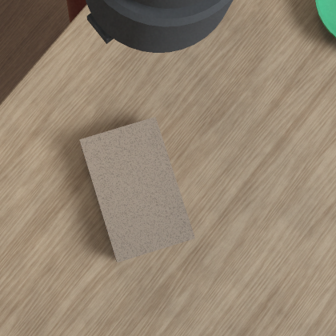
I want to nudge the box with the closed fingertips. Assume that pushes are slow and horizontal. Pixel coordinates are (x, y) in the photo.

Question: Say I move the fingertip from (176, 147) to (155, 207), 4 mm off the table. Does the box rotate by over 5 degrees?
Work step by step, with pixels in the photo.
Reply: In the photo, it goes mostly down.
The center of mass is at (135, 190).
The push's line passes right of the center of mass.
Pushing down, right of the center of mass, turns it clockwise.
Answer: Yes.
